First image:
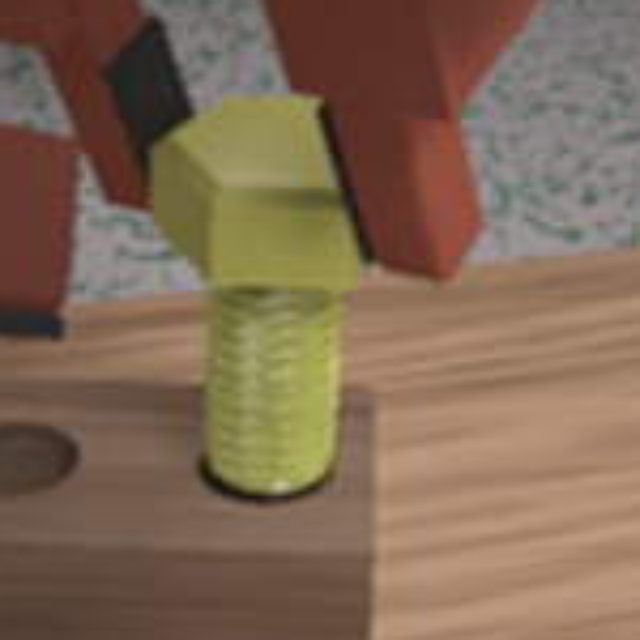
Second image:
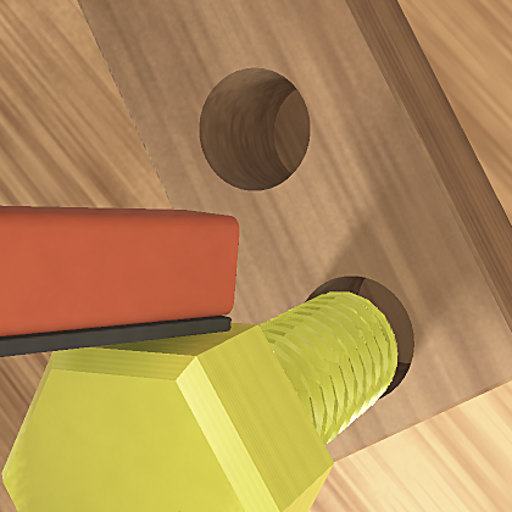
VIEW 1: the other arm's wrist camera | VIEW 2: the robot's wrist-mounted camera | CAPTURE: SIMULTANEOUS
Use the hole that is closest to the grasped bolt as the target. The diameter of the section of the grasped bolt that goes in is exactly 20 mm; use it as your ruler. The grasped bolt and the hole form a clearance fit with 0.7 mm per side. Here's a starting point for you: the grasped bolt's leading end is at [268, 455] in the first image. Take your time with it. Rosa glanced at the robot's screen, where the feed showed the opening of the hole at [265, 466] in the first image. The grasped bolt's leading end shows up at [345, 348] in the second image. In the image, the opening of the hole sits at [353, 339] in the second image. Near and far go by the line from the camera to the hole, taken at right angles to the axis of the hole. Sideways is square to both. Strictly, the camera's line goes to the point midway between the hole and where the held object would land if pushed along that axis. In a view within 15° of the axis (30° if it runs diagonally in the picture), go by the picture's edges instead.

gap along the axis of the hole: 0.0025 m
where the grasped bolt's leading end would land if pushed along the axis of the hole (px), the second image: [351, 344]
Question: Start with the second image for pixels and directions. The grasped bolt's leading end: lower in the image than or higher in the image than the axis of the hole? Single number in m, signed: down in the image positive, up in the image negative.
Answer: 0.0006
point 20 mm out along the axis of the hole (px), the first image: [264, 354]
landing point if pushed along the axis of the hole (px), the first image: [268, 469]
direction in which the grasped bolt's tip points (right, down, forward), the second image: [0.32, -0.09, 0.94]
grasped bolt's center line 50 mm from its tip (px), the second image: [147, 482]
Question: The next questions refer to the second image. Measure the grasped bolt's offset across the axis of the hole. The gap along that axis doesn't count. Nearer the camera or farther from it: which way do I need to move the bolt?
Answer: Nearer the camera.
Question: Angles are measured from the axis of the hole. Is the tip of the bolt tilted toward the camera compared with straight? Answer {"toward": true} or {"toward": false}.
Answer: {"toward": true}
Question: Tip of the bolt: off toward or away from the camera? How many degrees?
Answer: Toward, 5°
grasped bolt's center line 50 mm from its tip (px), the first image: [282, 167]
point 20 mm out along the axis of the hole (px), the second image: [301, 368]
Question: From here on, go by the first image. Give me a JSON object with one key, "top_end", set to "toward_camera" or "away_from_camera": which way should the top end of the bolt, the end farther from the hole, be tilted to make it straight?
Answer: {"top_end": "away_from_camera"}
